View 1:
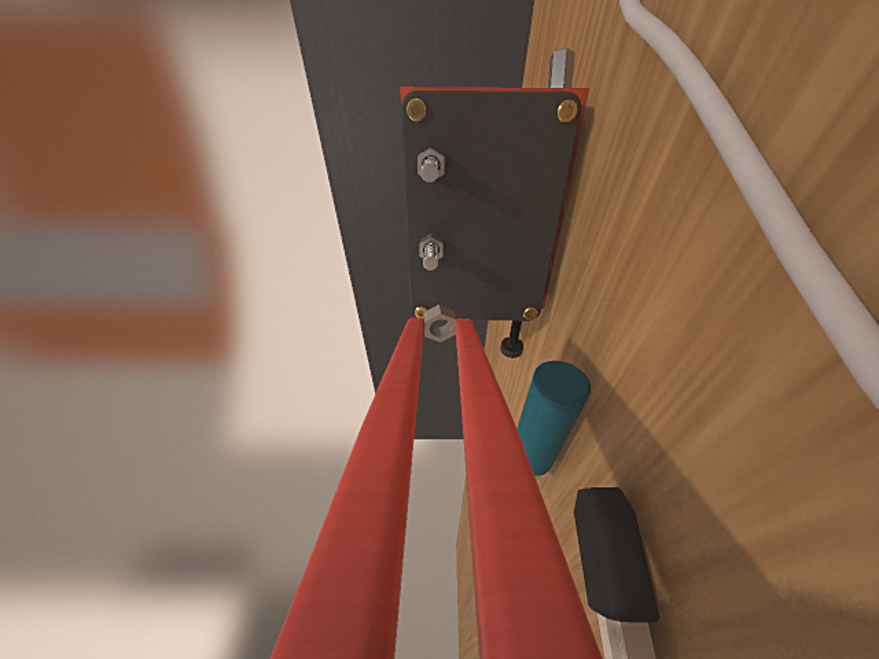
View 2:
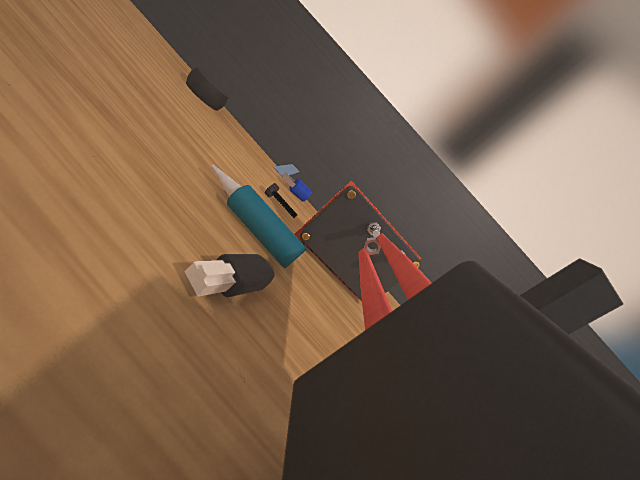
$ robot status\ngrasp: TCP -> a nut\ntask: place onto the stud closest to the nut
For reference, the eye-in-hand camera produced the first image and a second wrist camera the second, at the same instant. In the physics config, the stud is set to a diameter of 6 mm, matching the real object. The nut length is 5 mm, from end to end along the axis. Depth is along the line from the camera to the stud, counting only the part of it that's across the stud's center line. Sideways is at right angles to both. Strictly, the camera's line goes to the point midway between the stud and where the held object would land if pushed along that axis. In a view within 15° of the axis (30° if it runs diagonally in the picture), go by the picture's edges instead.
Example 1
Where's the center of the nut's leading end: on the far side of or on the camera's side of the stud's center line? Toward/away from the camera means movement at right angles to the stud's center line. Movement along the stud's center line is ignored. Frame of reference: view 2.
camera's side
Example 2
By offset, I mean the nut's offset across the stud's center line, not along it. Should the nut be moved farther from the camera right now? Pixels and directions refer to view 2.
Yes
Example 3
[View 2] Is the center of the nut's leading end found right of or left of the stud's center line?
left
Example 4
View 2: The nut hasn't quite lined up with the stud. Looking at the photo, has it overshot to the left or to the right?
It has overshot to the left.
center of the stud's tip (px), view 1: (430, 263)
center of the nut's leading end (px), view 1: (438, 318)
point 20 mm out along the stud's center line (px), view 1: (428, 288)
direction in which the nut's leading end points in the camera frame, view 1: [-0.12, -0.62, 0.78]
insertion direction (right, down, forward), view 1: [0.01, -0.56, 0.83]
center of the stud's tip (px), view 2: (376, 233)
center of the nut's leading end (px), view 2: (372, 244)
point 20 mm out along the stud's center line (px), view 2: (380, 242)
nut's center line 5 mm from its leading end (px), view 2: (372, 247)
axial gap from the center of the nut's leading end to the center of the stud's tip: 30.0 mm
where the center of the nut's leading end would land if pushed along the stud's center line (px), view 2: (368, 231)
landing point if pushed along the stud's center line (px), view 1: (439, 276)
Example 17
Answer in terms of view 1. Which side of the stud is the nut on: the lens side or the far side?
the far side
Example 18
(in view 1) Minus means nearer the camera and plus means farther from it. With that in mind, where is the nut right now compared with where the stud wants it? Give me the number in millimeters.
+5.4 mm
